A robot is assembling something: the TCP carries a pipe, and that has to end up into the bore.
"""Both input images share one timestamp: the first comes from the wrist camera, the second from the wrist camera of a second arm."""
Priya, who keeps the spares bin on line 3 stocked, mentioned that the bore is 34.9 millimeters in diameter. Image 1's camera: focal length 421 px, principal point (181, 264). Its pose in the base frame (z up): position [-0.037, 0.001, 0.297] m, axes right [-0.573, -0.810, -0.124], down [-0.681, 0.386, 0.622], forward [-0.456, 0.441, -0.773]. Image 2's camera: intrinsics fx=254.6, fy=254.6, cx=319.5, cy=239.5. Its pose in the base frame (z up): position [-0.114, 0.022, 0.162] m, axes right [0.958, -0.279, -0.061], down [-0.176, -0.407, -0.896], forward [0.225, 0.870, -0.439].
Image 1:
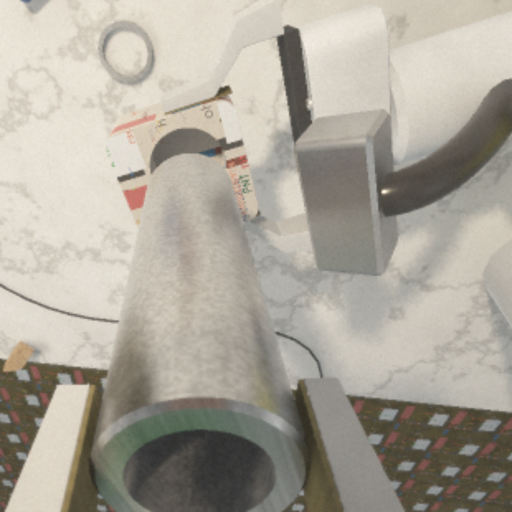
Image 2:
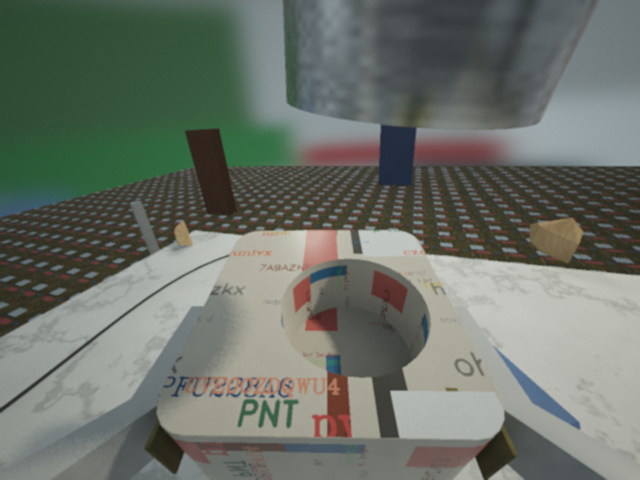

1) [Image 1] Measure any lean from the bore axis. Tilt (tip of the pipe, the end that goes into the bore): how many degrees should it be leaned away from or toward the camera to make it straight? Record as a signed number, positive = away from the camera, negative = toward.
-3°
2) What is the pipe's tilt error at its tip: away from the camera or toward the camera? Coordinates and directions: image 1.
The tip is off by 3° away from the camera.
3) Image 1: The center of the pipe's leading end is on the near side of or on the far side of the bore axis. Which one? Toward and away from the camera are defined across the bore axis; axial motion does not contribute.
Near side
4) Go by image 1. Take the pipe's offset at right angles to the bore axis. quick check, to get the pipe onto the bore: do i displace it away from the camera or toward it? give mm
away from the camera, 5 mm
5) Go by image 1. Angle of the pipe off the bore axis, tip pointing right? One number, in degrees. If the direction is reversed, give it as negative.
0
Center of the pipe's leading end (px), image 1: (190, 196)
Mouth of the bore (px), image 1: (187, 166)
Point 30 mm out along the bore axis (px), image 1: (188, 193)
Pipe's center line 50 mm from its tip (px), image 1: (192, 267)
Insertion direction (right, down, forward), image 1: [0.00, -0.56, 0.83]
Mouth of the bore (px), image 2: (353, 304)
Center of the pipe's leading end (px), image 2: (401, 104)
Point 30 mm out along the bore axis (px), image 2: (362, 185)
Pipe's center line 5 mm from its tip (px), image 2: (410, 60)
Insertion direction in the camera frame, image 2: [0.02, 0.82, 0.57]
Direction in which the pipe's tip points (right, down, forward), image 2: [-0.03, 0.82, 0.58]
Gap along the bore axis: 43 mm
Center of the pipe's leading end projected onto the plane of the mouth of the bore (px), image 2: (372, 309)
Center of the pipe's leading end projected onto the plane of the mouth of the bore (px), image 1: (188, 156)
